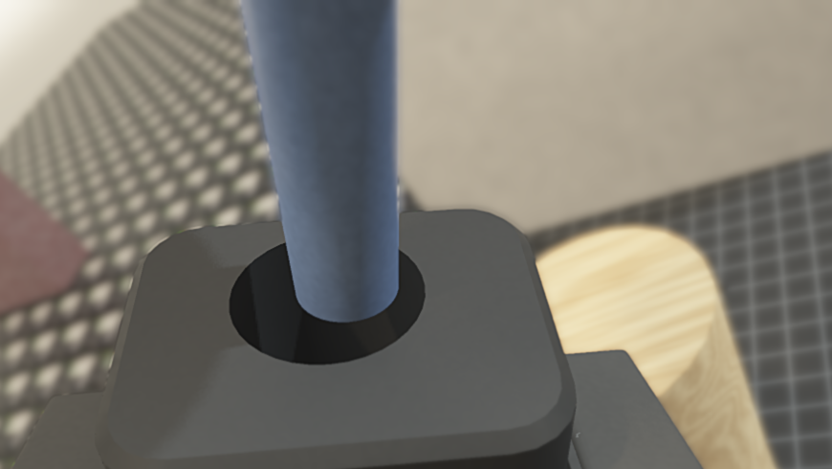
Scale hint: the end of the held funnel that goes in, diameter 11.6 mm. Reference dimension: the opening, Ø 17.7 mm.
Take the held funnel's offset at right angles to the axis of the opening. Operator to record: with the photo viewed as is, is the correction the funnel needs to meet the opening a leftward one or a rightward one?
Leftward
